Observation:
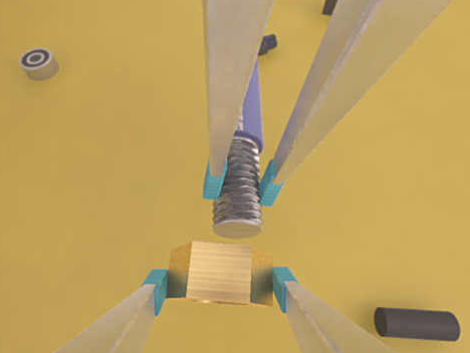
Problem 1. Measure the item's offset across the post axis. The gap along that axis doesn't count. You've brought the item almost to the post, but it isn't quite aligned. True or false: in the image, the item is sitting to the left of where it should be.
True
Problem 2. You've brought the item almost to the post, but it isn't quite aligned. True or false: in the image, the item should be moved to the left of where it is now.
False
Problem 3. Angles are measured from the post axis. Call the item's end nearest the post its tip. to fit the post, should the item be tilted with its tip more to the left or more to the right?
left
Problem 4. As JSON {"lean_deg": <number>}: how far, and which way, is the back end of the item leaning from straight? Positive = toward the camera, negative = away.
{"lean_deg": -4}
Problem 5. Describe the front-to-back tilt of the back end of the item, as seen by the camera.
Leaning away from the camera
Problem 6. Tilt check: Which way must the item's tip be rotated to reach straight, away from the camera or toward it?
The tip must be rotated 4° away from the camera.
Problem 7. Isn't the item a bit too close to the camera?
Yes
